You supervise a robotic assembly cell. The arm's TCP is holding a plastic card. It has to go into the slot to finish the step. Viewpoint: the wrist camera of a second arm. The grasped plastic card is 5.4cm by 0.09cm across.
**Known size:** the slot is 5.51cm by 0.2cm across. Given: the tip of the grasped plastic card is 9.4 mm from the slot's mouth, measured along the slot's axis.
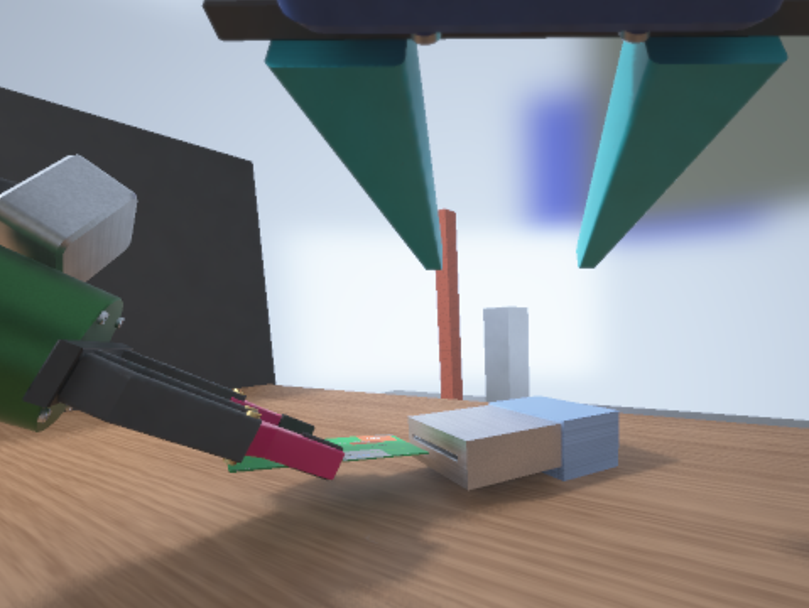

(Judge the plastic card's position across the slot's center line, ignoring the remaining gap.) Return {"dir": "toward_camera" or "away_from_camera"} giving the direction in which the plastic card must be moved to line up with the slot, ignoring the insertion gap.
{"dir": "toward_camera"}
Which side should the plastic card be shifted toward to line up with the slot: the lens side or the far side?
the lens side
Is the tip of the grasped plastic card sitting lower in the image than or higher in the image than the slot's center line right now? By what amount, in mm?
Higher, 4 mm
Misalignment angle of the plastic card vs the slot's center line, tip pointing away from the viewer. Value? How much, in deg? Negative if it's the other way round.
2
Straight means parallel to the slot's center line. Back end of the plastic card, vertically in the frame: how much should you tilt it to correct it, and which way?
5°, down
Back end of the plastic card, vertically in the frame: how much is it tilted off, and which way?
5°, up
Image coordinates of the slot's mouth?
[432, 446]
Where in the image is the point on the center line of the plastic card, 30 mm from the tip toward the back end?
[353, 447]
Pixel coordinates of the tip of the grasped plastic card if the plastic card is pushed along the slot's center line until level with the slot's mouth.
[423, 440]
